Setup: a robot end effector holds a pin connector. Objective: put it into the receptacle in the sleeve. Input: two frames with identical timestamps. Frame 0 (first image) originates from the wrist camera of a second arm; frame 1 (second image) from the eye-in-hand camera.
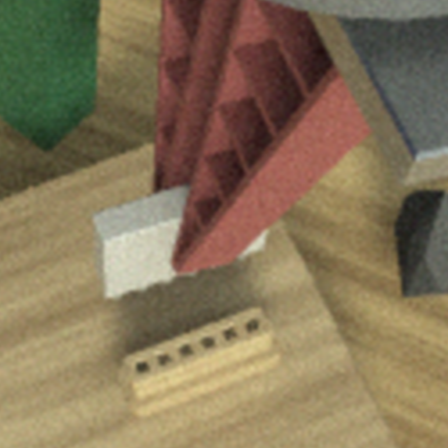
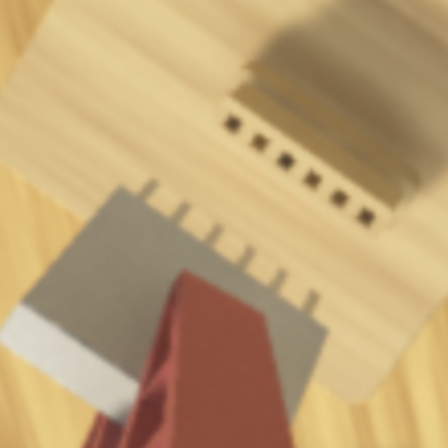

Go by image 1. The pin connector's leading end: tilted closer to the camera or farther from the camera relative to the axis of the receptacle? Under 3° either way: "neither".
Farther
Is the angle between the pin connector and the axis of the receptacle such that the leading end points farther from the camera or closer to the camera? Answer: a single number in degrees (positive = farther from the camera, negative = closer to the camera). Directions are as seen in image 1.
4.9
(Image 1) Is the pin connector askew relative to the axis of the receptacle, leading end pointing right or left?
Left
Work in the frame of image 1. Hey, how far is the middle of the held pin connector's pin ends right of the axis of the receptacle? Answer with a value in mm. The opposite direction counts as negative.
-1.7
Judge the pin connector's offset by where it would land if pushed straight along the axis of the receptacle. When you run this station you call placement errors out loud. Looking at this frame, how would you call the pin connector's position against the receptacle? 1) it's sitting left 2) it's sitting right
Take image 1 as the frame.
1
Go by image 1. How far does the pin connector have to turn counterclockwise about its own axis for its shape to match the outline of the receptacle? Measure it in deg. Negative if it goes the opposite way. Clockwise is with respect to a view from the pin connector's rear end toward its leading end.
1.9
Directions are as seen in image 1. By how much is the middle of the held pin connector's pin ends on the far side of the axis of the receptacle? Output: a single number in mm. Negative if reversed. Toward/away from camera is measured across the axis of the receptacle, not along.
0.8
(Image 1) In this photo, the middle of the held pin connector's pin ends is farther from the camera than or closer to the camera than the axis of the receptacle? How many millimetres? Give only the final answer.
Farther, 0.8 mm
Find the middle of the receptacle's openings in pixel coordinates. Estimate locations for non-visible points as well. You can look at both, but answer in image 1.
(196, 345)
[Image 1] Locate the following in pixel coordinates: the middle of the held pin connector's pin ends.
(178, 275)
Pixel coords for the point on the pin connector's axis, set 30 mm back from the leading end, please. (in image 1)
(183, 213)
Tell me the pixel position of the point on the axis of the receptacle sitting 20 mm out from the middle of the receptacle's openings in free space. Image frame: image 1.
(191, 306)
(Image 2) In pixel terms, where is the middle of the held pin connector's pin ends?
(233, 240)
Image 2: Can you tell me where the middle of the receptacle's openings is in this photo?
(299, 170)
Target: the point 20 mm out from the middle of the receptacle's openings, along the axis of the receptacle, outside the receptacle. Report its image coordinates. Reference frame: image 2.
(265, 216)
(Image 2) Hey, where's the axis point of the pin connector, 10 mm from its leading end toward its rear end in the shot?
(209, 280)
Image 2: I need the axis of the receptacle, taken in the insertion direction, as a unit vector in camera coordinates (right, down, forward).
[0.14, -0.19, 0.97]
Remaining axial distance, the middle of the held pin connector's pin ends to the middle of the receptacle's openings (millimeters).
33.4 mm
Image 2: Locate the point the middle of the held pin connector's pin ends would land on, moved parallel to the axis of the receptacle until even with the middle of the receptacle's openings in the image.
(296, 159)
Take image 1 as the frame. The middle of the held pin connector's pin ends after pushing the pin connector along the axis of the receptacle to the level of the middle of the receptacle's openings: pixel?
(188, 342)
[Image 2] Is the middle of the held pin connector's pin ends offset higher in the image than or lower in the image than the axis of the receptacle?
Higher
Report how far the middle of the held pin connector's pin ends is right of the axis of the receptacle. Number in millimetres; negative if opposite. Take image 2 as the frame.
-0.5
